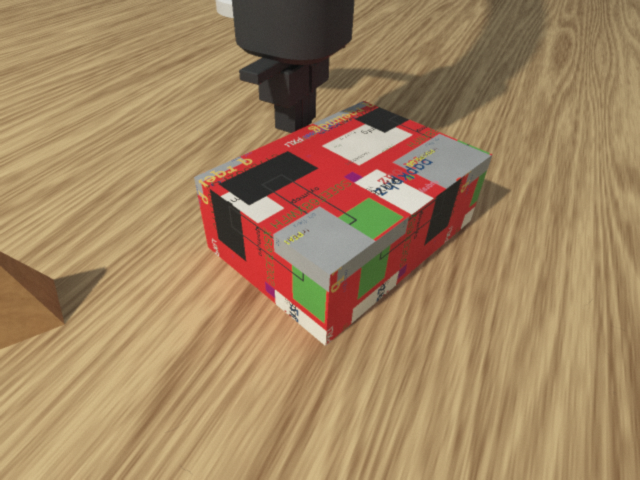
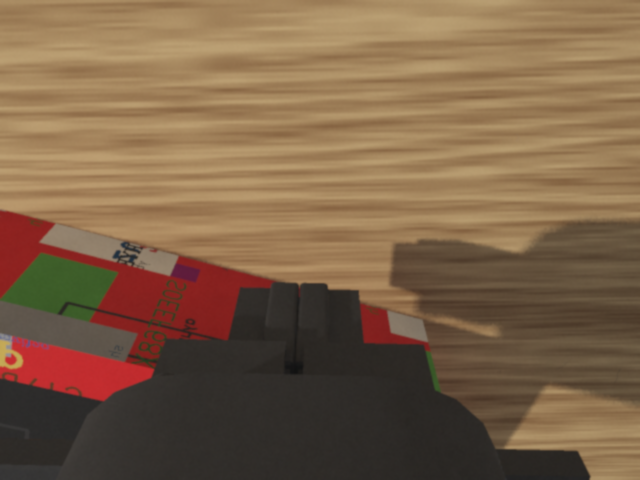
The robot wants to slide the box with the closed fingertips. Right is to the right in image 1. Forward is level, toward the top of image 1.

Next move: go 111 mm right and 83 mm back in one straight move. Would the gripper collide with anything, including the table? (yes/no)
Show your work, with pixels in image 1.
Path of the gripper's tip: (295, 123) to (501, 203)
Height above the table: 41 mm to 41 mm
After 7 mm, a finger hits the box at (302, 129).
Answer: yes
